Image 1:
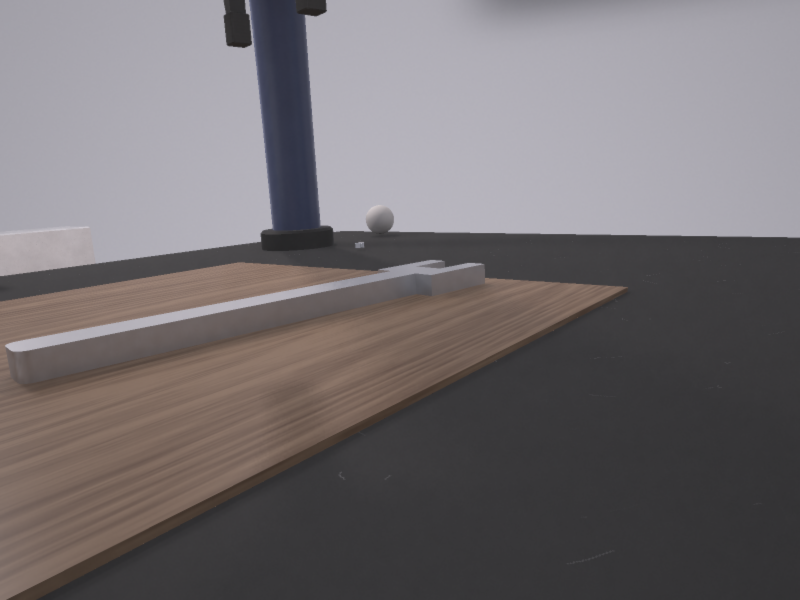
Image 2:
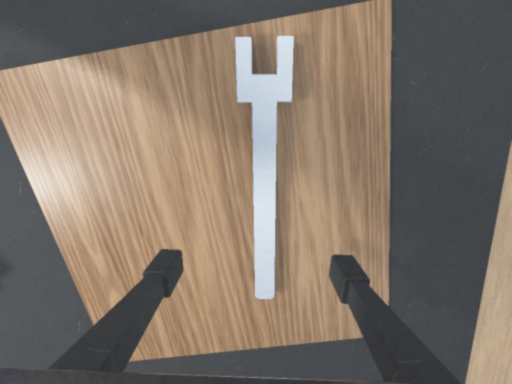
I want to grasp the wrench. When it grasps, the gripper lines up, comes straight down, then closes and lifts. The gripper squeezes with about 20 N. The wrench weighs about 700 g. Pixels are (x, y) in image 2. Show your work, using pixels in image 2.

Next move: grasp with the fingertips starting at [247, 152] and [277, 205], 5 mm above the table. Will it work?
Way in: a finger hits the wrench at [274, 211].
Answer: No.
